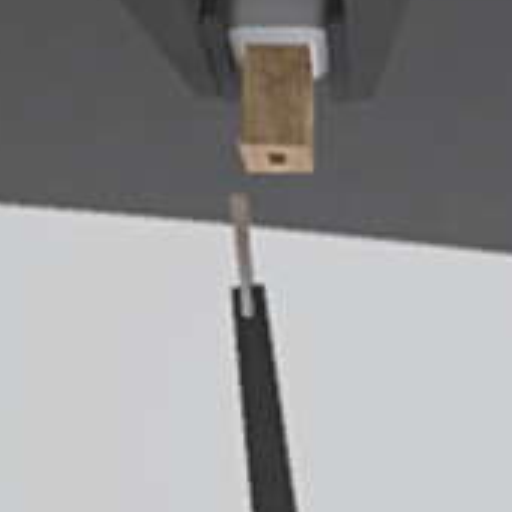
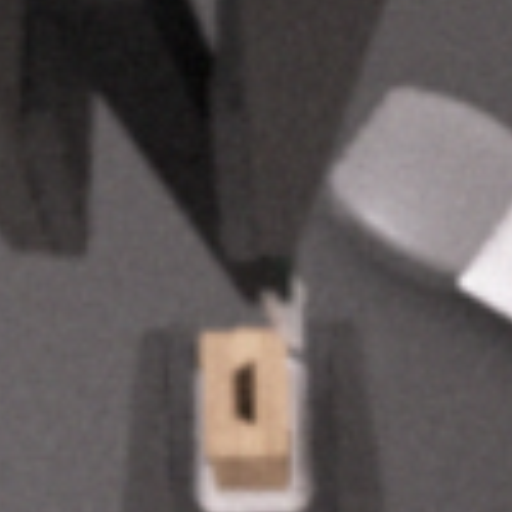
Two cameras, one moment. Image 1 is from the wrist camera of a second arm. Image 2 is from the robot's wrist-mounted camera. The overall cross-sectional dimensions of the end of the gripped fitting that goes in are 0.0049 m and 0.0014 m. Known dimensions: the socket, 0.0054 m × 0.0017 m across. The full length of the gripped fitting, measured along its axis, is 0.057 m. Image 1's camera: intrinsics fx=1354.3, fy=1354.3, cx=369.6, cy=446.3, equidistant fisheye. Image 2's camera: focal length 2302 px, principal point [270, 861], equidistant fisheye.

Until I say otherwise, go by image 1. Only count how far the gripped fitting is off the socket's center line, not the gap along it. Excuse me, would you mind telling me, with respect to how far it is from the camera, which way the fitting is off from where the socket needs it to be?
Too far from the camera
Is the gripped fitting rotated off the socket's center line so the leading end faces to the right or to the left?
Left
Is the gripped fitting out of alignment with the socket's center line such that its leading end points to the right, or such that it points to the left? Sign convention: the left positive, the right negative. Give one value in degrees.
8
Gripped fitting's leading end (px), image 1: [238, 198]
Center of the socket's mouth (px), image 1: [276, 159]
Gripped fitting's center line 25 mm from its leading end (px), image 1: [267, 452]
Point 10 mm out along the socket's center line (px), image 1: [273, 262]
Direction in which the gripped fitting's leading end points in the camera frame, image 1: [-0.12, -0.99, 0.03]
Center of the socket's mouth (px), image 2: [244, 392]
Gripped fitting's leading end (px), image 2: [294, 321]
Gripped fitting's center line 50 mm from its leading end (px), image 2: [127, 15]
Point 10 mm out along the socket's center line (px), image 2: [236, 349]
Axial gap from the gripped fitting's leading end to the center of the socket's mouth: 3 mm
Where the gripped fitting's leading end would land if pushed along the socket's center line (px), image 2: [295, 334]
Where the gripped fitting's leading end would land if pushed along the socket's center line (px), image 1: [239, 170]
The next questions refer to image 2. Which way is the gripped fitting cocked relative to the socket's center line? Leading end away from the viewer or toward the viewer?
Toward
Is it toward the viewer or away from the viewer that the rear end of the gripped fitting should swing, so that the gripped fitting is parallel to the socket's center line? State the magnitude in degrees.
Toward, 2°
